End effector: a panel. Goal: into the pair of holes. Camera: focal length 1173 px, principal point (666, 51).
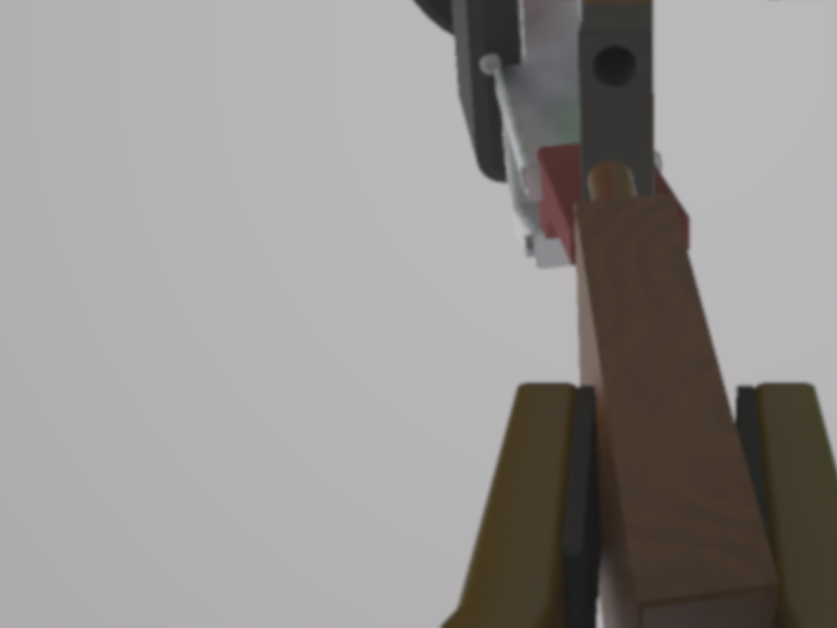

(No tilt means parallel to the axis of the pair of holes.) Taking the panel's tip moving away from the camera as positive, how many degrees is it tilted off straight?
-10°
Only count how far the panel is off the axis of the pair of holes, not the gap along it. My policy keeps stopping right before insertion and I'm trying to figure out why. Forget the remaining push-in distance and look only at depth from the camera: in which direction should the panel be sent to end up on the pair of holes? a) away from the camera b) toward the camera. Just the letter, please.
b
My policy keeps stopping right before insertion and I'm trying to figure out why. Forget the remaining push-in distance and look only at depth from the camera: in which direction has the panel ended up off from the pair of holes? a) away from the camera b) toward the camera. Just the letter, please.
a
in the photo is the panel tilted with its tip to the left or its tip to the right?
left
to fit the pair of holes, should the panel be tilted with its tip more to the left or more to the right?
right
